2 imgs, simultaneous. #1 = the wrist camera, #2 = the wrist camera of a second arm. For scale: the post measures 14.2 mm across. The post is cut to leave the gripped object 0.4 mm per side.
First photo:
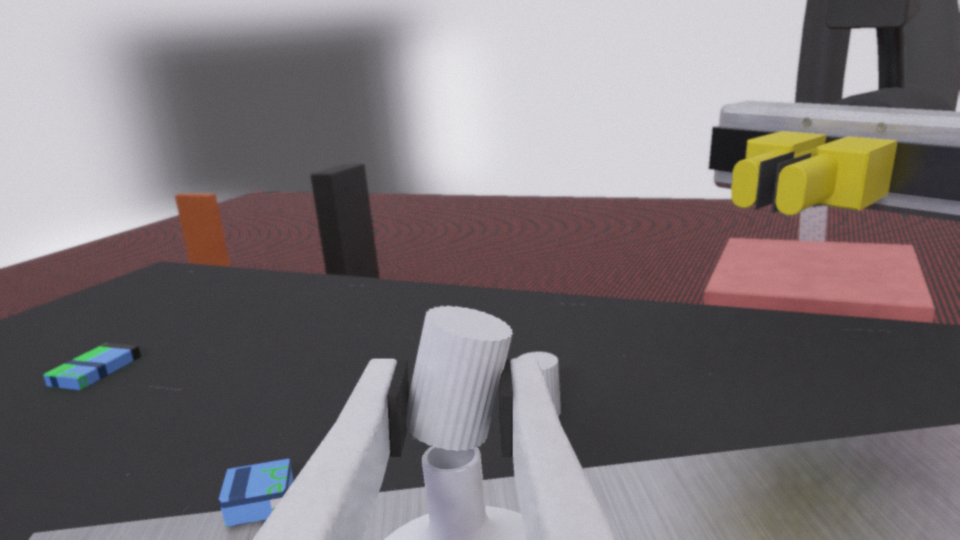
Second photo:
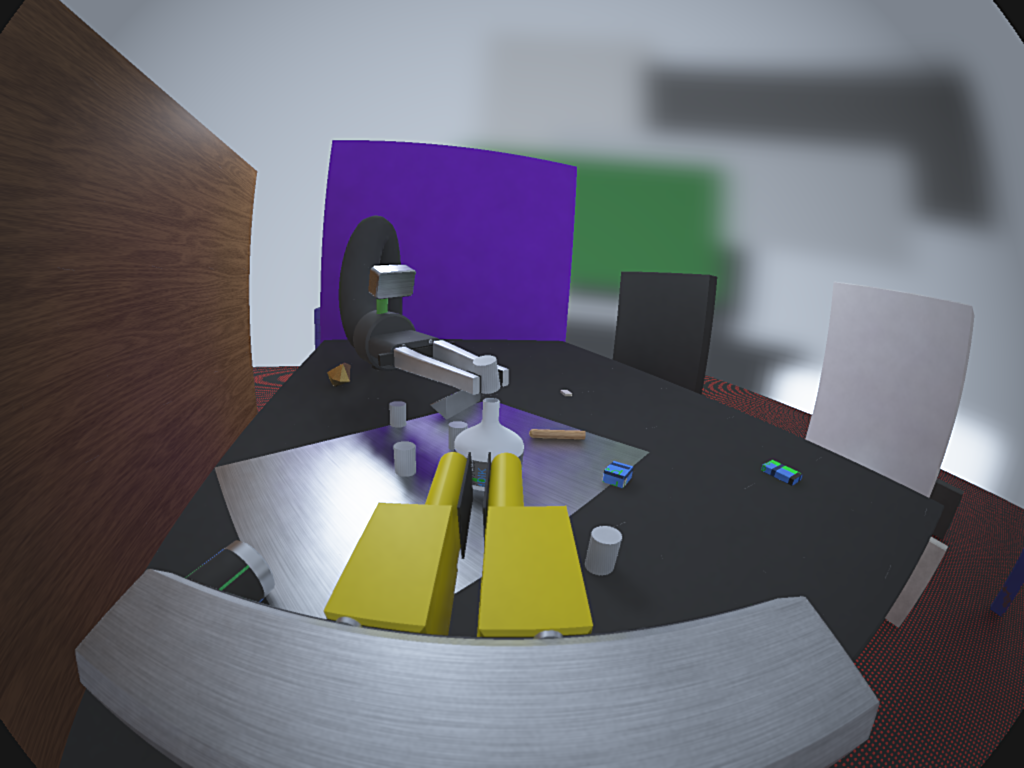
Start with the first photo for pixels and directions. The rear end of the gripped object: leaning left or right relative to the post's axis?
right
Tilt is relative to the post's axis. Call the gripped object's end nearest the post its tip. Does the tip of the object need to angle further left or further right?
Further right
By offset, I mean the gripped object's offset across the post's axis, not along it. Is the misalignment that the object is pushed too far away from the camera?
No
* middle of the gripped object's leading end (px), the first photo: (445, 427)
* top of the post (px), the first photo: (450, 455)
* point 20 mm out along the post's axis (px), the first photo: (442, 380)
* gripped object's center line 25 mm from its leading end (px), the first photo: (468, 328)
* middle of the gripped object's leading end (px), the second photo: (489, 387)
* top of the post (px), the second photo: (491, 400)
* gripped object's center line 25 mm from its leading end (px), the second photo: (484, 361)
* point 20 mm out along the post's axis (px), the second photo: (492, 377)
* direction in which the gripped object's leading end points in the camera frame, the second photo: [0.12, 0.88, 0.46]
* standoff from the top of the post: 10 mm
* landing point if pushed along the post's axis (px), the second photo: (488, 399)
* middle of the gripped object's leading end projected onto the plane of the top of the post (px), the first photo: (449, 464)
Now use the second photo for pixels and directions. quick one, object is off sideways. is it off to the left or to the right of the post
to the left
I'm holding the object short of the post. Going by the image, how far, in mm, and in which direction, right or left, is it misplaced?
3 mm, left
